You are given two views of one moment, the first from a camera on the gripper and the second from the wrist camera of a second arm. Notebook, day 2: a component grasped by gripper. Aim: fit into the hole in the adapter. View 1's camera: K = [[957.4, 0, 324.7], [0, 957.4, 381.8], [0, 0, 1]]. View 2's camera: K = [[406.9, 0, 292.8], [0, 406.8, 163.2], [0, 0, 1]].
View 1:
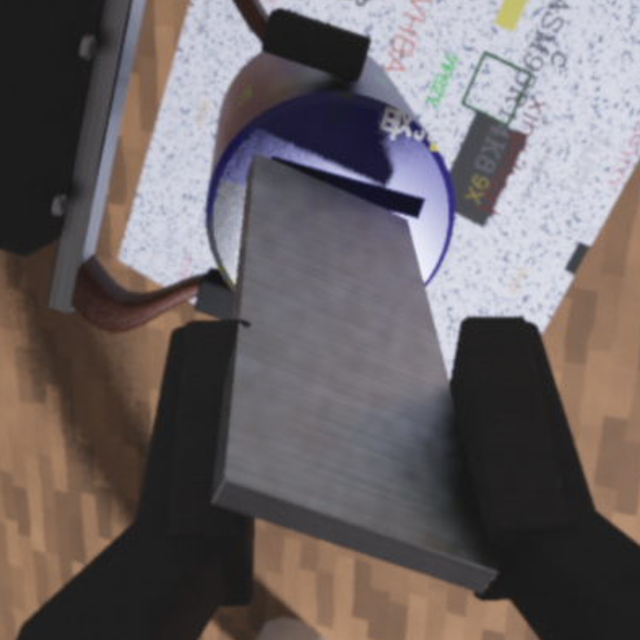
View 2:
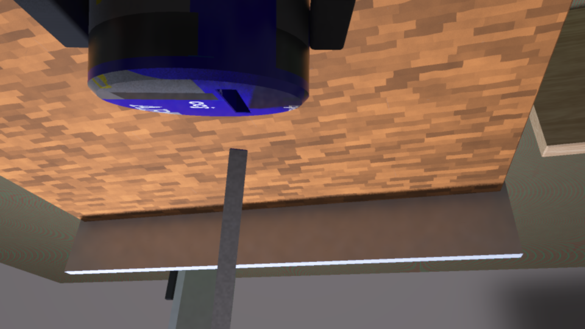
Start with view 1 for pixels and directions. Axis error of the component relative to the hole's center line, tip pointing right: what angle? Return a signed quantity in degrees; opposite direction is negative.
3
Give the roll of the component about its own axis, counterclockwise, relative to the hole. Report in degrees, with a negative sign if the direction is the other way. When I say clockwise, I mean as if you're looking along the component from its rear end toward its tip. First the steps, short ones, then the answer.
Across its tip, its midline runs from (251, 160) to (403, 226)
Matched to the hole, that would run from (247, 171) to (408, 216)
So it's rolled about 8° clockwise
Answer: -8
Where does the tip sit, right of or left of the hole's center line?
left
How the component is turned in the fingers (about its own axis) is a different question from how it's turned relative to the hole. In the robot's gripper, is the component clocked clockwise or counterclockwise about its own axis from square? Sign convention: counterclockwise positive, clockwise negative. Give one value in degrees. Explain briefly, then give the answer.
Across its tip, its midline runs from (251, 160) to (403, 226)
Square in the fingers, that would run from (245, 195) to (413, 193)
So it's rolled about 25° clockwise
Answer: -25
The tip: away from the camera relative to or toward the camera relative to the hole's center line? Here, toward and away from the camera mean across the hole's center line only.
toward
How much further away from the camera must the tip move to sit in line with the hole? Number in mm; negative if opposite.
3.6
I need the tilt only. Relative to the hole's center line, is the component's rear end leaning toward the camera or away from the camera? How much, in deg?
away, 4 degrees
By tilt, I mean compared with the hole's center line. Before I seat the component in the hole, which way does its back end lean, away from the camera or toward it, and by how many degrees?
Away from the camera, by 4 degrees.
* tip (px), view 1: (329, 194)
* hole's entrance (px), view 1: (346, 187)
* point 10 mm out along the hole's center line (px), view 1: (350, 202)
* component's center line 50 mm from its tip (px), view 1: (340, 323)
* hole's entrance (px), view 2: (236, 103)
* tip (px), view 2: (237, 153)
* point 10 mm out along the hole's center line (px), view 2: (235, 143)
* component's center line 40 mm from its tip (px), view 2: (220, 324)
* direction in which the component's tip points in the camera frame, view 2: [0.10, -0.99, 0.04]
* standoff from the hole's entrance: 12.7 mm
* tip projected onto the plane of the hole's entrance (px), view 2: (238, 99)
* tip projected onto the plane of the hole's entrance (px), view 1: (324, 175)
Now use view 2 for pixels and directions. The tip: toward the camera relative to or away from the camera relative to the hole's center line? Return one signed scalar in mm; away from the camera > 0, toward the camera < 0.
-5.0
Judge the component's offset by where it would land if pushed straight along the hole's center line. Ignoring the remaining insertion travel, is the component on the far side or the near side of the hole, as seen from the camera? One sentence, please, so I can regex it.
It is on the near side.
